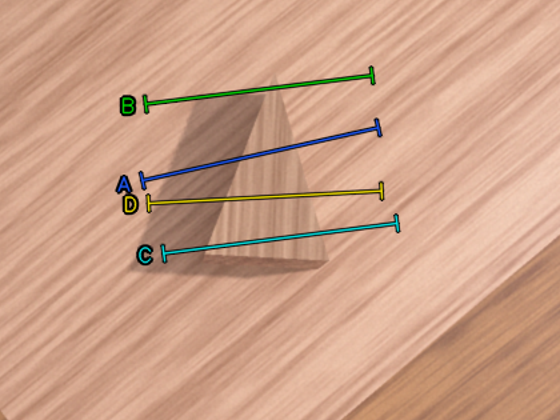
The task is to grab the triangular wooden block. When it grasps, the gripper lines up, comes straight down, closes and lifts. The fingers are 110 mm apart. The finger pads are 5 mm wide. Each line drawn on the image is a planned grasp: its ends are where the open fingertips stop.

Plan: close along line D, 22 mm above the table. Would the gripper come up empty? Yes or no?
No
